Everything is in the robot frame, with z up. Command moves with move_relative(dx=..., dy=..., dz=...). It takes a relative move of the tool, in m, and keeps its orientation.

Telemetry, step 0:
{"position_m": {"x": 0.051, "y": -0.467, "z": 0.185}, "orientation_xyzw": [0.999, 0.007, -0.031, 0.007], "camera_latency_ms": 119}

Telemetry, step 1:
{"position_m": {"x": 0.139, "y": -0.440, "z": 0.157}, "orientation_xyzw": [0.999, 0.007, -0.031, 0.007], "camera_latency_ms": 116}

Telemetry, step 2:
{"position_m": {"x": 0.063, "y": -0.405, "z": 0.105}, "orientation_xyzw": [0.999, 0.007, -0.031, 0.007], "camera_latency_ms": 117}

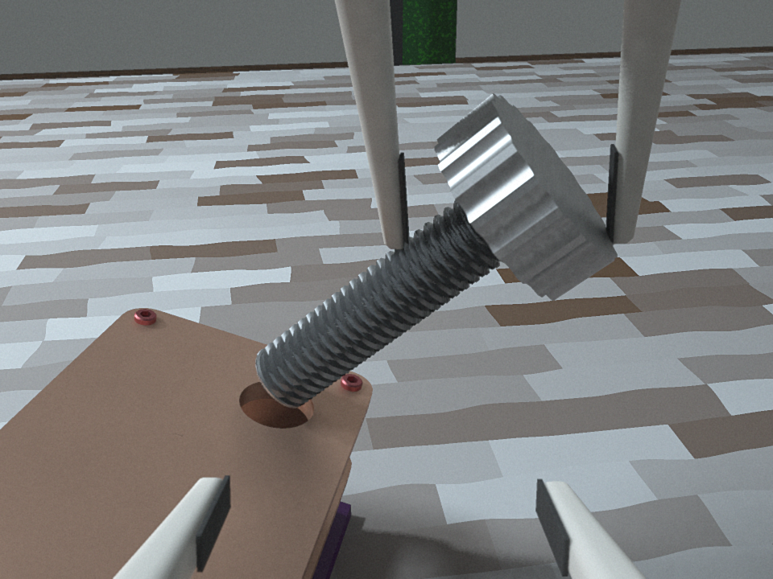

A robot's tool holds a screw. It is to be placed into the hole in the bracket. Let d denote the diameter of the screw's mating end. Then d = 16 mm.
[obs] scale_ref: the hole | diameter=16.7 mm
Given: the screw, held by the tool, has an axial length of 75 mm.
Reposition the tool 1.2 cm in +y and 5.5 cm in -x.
move_relative(dx=-0.055, dy=0.012, dz=0.000)
